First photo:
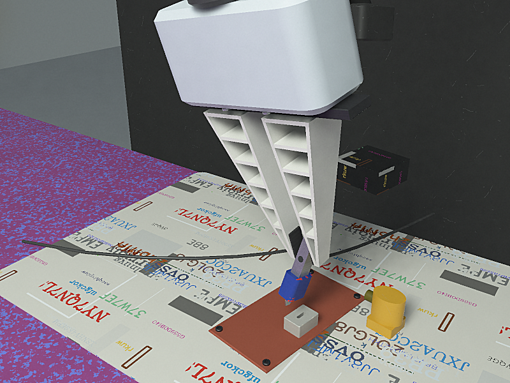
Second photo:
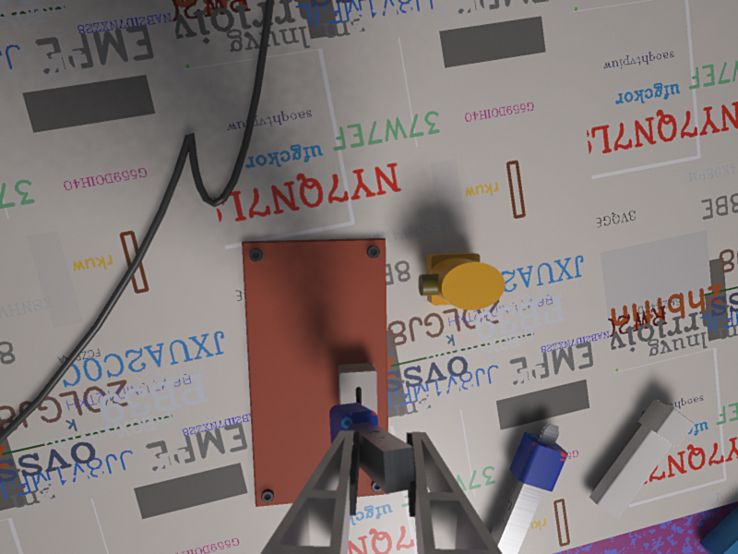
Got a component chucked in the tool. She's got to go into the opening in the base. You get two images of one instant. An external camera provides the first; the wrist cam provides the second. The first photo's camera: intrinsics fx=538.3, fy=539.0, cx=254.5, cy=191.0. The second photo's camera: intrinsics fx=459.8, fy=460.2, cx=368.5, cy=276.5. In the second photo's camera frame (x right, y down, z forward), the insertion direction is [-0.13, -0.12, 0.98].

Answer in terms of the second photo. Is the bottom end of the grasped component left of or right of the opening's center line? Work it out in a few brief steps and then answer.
Tip at [341, 423], opening at [358, 397]
Gap along the axis ≈ 8.6 mm
Pushed straight in, it lands at [339, 414]
Its miss has a component of 22.3 px left
Scale that way ≈ 2.49 px/mm
Offset = 22.3 / 2.49 = 9.0 mm
Final answer: Left
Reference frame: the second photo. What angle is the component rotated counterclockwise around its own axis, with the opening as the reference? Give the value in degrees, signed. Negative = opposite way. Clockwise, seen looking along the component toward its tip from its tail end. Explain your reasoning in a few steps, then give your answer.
Across its tip, its midline runs from [341, 417] to [341, 430]
Matched to the opening, that would run from [341, 417] to [341, 430]
So it's rolled about 0°
Final answer: 0
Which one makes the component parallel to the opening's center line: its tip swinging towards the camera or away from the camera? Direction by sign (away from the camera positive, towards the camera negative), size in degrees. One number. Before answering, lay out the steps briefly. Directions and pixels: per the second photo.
Tip at [341, 423]
50 mm back along its center line: [383, 457]
If it were straight, that would be at [354, 501]
The difference has a component of 31.3 px towards the camera
At about 3.31 px/mm, that's 31.3 / 3.31 = 9.5 mm
Its tail end leans asin(9.5 / 50) = 11° that way, so its tip points away from the camera
Final answer: -11
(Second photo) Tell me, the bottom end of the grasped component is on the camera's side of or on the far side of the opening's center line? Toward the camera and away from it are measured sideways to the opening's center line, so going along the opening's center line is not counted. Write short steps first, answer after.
The second photo: tip at [341, 423], opening at [358, 397]
The first photo: tip at [287, 304], opening at [301, 315]
Let g be the gap along the axis, d the offset away from the second photo's camera, and s the offset to the right in the second photo
s ≈ -8.9 mm
In the second photo it looks 7.6 mm out along the axis: 0.38 g + 0.92 d + 0.06 s = 7.6
In the first photo it looks 6.5 mm out along the axis: 0.78 g - 0.55 d - 0.29 s = 6.5
Solving: g = 8.7 mm, d = 5.2 mm
Final answer: Far side
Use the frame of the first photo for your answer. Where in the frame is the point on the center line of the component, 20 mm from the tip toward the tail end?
[296, 281]
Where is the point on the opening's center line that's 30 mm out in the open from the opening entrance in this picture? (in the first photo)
[303, 280]
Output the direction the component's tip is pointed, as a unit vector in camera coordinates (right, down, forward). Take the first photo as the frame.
[-0.28, 0.88, 0.38]
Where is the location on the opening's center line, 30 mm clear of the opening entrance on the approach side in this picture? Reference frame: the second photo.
[368, 430]
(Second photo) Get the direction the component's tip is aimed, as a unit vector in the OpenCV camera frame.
[-0.29, 0.12, 0.95]
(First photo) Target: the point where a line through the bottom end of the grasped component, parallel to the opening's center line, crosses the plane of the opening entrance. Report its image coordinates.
[286, 314]
